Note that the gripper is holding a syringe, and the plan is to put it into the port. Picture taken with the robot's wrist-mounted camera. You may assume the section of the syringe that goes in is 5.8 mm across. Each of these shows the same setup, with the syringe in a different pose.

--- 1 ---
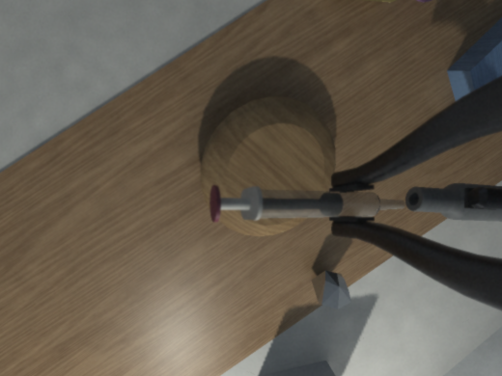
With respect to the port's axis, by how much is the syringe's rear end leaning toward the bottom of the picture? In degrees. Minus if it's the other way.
2
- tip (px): (401, 204)
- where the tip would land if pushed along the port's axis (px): (405, 204)

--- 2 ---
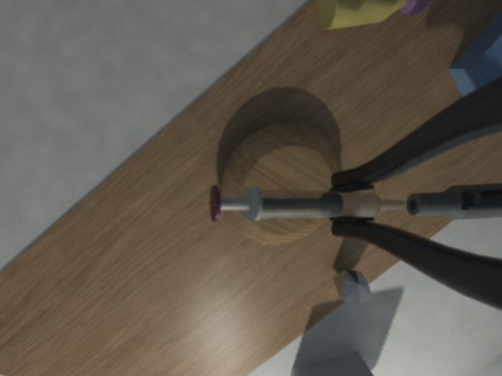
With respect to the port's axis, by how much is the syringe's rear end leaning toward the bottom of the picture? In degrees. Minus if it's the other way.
-2
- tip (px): (401, 204)
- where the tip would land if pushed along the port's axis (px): (419, 203)

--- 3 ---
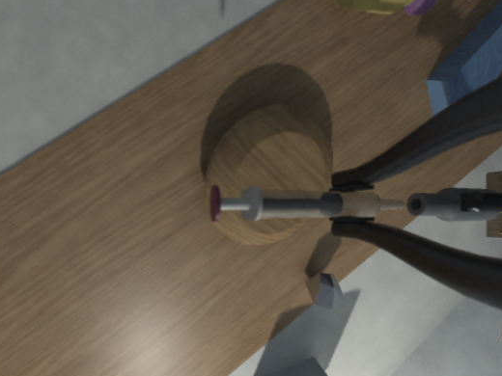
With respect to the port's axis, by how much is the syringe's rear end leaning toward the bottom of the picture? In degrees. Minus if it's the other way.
0
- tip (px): (401, 204)
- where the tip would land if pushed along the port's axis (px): (415, 204)

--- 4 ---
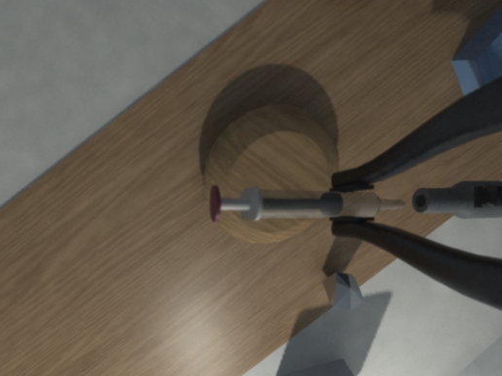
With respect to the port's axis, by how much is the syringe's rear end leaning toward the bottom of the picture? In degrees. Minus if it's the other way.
-1
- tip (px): (401, 204)
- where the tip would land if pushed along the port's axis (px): (407, 204)

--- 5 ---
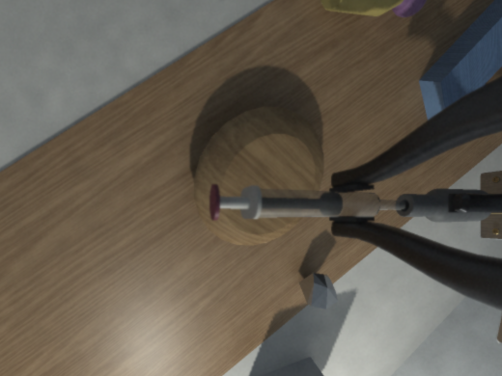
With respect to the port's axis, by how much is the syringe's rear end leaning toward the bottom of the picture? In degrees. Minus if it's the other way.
-1
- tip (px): (402, 205)
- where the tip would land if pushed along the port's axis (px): (409, 205)

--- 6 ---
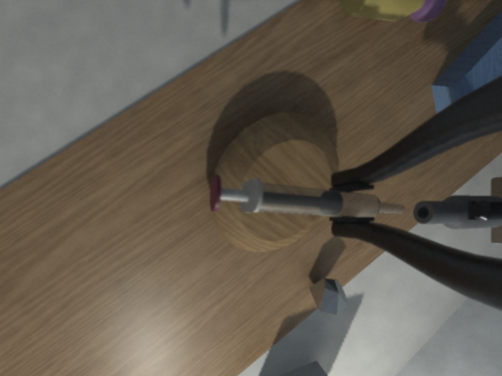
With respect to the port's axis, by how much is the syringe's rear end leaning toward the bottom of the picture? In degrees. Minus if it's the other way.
-4
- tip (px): (401, 209)
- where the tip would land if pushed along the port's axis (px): (419, 209)

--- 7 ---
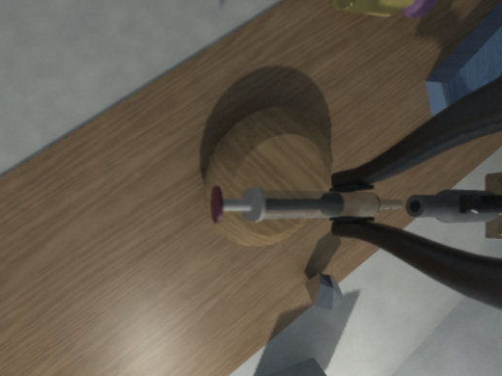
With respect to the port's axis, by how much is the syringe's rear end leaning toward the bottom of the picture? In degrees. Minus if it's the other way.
0
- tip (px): (399, 204)
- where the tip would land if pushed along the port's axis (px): (413, 204)

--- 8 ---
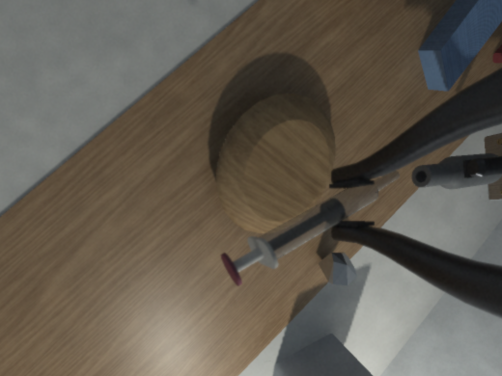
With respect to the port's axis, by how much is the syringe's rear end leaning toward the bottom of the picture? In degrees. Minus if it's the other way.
18
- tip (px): (395, 174)
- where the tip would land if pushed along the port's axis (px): (424, 171)
